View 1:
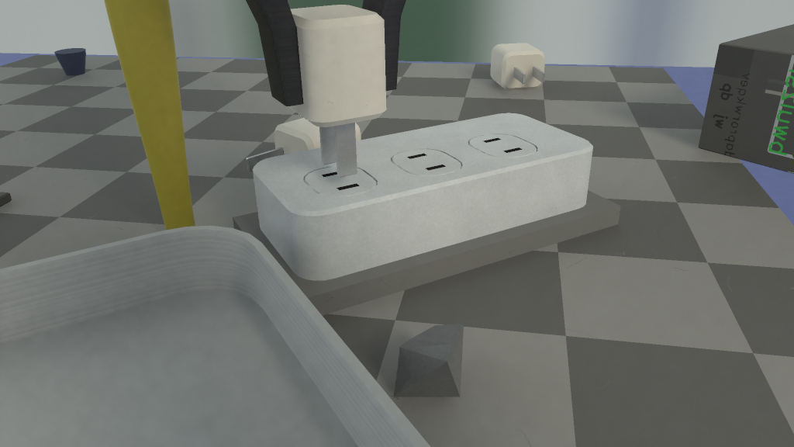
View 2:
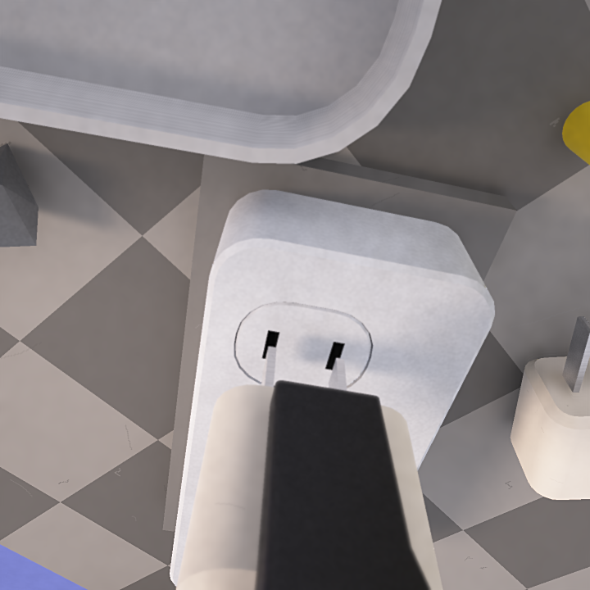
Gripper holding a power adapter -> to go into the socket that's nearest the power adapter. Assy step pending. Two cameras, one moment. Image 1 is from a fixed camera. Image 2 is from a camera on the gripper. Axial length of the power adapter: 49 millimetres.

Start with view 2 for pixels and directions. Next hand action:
It's lined up and straight, so slide it straight in.
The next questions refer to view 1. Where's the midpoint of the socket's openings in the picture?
(340, 180)
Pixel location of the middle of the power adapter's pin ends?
(339, 169)
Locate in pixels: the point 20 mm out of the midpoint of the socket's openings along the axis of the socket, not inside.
(336, 121)
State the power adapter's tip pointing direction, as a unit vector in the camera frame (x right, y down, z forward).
[0.02, 0.89, 0.45]
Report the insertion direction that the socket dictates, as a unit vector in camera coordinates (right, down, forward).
[0.02, 0.89, 0.45]
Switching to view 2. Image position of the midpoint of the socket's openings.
(302, 351)
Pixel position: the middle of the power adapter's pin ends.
(303, 364)
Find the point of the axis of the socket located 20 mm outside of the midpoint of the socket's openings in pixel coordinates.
(302, 429)
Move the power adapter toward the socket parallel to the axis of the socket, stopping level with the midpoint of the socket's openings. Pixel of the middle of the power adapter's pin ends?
(303, 351)
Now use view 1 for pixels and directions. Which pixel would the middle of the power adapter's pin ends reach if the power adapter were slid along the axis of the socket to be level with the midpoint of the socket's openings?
(340, 180)
